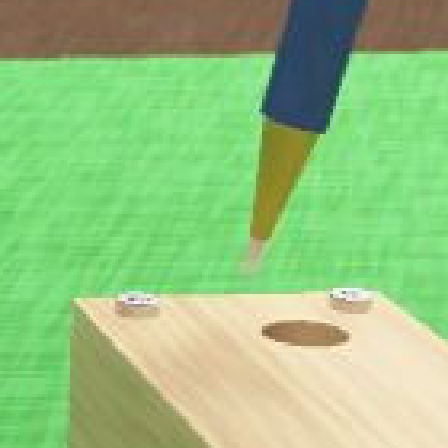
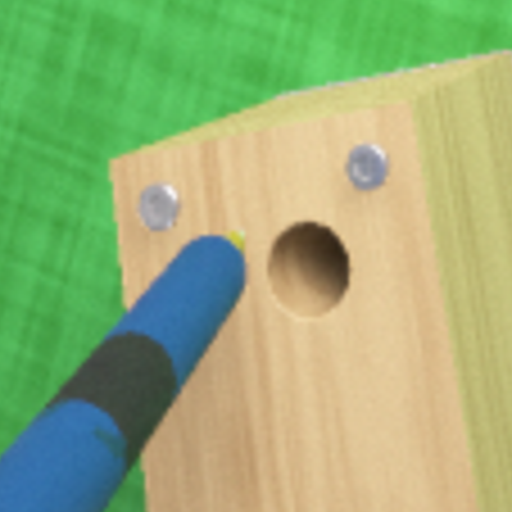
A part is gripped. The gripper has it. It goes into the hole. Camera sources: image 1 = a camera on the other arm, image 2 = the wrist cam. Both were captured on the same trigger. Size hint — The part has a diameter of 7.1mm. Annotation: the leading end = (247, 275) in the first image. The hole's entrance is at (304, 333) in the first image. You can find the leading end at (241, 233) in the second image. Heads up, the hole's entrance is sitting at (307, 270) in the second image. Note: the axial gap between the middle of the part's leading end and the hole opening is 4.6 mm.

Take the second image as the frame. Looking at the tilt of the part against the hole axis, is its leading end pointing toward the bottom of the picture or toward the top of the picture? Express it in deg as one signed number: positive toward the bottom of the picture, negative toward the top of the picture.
-1

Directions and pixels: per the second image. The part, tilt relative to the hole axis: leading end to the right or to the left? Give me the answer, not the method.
Left

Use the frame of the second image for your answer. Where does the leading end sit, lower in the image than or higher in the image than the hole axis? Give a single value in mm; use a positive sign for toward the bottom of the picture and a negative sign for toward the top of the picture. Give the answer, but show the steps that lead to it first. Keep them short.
Leading end at (241, 233), hole at (307, 270)
Gap along the axis ≈ 4.6 mm
Pushed straight in, it lands at (258, 223)
Its miss has a component of 44.2 px toward the top of the picture
Scale that way ≈ 10.43 px/mm
Offset = 44.2 / 10.43 = 4.2 mm
Answer: -4.2
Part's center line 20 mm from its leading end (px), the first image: (305, 79)
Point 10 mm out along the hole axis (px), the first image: (313, 234)
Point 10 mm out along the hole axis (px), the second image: (271, 295)
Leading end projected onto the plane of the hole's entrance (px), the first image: (244, 319)

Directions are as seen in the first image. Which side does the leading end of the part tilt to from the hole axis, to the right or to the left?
Left

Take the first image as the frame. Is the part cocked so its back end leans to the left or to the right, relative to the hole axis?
Right

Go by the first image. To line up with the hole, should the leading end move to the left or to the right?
Right

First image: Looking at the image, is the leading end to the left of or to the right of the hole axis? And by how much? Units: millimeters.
Left, 6.3 mm
